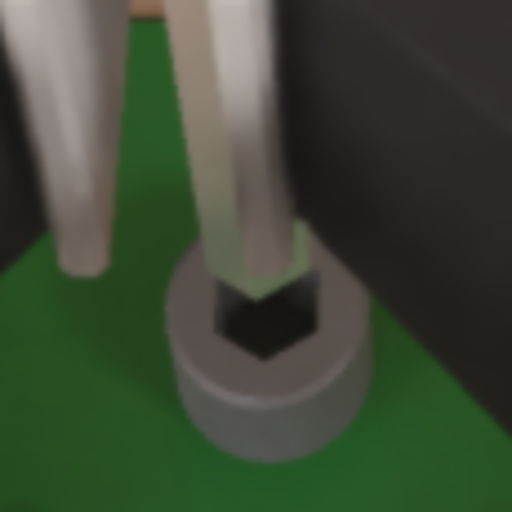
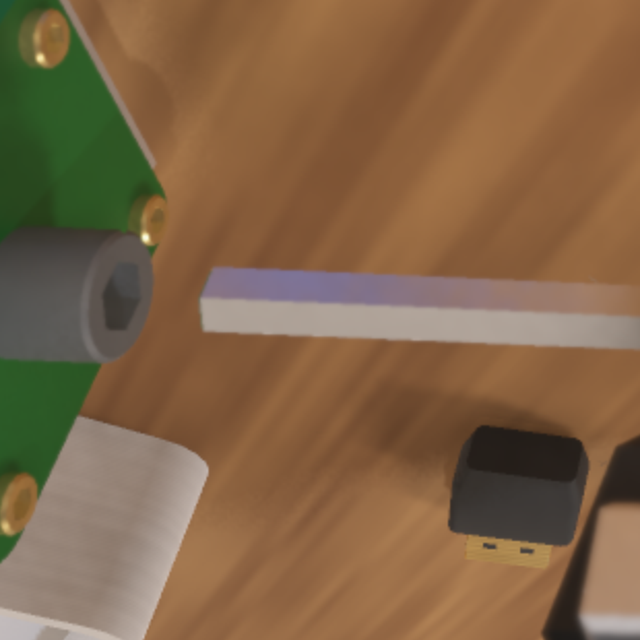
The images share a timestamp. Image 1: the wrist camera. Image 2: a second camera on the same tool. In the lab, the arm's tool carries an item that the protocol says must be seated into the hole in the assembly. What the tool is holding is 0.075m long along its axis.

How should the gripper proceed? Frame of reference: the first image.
It's lined up and straight, so slide it straight in.
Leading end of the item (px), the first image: [259, 245]
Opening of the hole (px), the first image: [267, 301]
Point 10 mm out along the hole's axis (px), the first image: [257, 225]
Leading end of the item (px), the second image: [212, 299]
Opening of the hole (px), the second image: [122, 296]
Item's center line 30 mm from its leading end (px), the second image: [570, 314]
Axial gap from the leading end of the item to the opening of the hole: 7.4 mm
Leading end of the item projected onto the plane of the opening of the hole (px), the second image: [122, 295]
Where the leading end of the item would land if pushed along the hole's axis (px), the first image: [266, 301]
